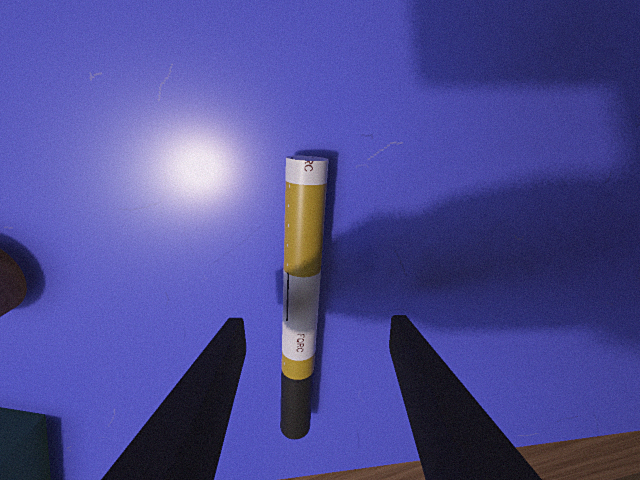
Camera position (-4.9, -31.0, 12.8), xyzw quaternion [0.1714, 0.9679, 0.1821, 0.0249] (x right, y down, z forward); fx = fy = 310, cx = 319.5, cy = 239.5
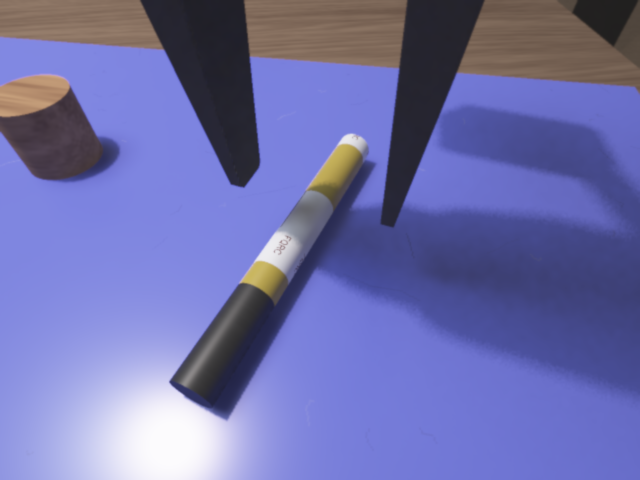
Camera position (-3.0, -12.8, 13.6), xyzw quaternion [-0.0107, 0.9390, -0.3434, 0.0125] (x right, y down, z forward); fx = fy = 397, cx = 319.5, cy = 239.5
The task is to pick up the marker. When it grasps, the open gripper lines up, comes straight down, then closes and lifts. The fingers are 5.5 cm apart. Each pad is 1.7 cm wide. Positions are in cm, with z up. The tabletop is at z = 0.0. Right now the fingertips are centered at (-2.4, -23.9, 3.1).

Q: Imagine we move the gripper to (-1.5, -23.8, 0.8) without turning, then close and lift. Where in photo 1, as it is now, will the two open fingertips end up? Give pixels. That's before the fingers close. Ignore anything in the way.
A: (239, 309) and (360, 307)

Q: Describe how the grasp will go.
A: It's held firmly, and lifts cleanly.
